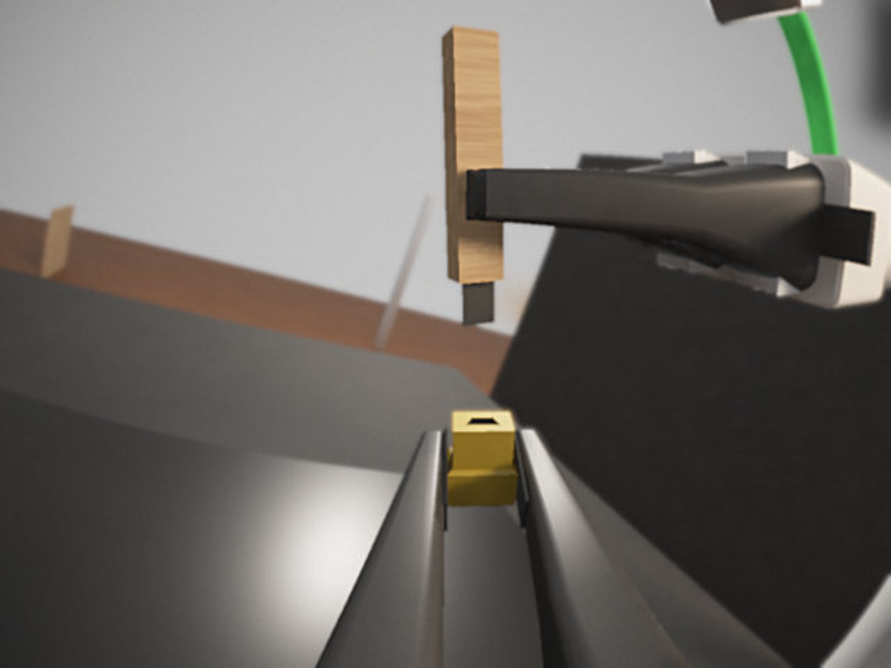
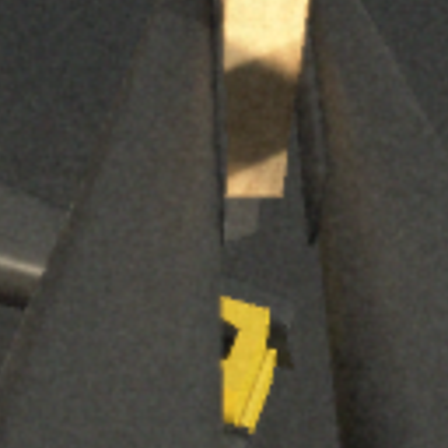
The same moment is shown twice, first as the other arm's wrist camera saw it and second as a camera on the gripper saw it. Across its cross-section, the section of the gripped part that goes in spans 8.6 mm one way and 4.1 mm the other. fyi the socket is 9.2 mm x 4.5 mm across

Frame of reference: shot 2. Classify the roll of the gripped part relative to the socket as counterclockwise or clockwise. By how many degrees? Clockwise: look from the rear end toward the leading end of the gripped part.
Counterclockwise, 20°
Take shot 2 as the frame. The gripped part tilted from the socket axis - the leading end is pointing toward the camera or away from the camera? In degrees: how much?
Toward, 1°
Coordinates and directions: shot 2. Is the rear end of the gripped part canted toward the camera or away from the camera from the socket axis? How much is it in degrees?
Away, 1°
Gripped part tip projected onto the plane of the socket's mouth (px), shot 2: (229, 329)
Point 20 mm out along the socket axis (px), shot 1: (485, 349)
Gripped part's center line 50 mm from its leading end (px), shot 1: (472, 115)
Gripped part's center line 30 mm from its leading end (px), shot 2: (257, 47)
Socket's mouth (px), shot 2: (219, 340)
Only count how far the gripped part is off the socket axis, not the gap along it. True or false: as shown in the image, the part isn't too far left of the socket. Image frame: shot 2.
True
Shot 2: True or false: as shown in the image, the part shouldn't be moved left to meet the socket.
False
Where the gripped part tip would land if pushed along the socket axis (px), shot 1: (473, 419)
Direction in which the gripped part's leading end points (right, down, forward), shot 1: [0.02, 0.96, 0.28]
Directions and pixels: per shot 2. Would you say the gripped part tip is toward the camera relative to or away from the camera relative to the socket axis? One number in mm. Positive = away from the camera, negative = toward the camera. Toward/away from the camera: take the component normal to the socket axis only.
+2.1
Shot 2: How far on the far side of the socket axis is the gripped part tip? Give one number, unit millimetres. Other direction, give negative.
+2.1
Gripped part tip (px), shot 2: (239, 218)
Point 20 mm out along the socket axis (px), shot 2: (225, 260)
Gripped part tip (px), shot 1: (475, 322)
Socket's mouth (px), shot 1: (482, 421)
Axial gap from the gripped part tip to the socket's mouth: 26.6 mm
